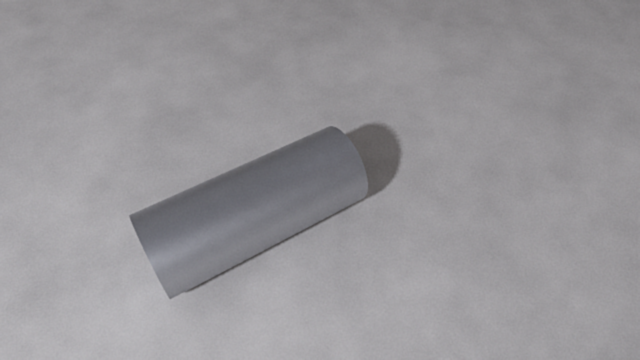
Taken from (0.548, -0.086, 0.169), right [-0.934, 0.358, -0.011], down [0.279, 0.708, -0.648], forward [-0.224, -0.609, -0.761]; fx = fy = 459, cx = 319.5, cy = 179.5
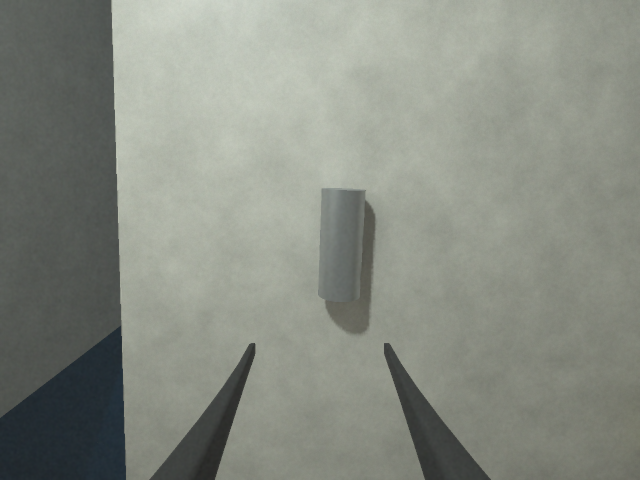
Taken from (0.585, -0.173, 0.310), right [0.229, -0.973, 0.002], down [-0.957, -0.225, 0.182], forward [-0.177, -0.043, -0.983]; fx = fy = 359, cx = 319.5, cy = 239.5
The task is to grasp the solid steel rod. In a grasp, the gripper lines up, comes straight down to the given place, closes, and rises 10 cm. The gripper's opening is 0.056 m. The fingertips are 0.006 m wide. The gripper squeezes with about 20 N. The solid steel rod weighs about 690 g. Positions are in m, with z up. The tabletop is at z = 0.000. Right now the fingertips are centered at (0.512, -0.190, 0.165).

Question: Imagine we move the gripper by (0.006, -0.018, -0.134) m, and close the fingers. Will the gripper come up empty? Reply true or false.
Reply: true
